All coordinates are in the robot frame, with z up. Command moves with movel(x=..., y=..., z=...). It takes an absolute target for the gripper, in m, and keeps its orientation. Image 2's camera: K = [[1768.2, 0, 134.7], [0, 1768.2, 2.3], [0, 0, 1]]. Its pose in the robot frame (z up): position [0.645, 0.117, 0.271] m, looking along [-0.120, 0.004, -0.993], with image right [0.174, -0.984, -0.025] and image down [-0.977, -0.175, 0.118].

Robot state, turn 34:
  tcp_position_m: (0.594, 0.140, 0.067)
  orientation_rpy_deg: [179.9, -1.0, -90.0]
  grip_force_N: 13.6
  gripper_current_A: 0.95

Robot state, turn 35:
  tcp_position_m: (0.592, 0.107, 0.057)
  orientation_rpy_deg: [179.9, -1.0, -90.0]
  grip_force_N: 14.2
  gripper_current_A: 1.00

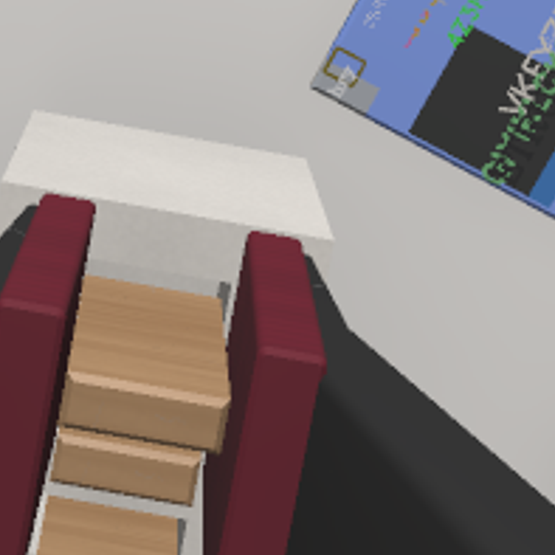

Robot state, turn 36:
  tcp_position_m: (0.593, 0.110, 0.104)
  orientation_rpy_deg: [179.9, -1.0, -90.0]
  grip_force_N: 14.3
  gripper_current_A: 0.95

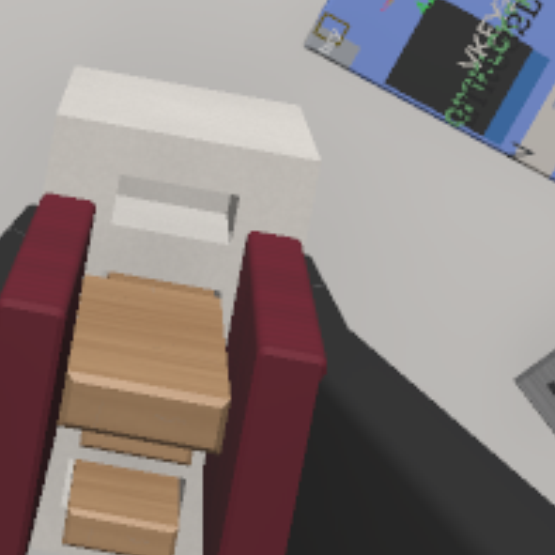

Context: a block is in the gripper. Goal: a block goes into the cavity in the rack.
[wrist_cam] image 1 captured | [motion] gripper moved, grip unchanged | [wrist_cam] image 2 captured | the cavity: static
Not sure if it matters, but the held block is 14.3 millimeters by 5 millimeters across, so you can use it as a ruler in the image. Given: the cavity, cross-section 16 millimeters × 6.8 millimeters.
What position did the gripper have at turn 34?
(0.594, 0.140, 0.067)
